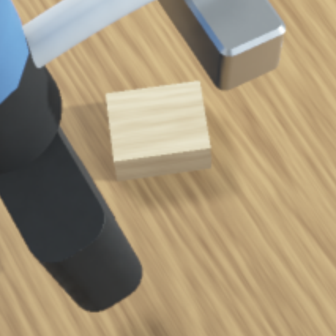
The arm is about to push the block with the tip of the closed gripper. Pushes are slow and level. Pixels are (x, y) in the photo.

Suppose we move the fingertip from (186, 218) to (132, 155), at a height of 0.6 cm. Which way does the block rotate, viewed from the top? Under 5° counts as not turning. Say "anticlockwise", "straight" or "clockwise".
clockwise
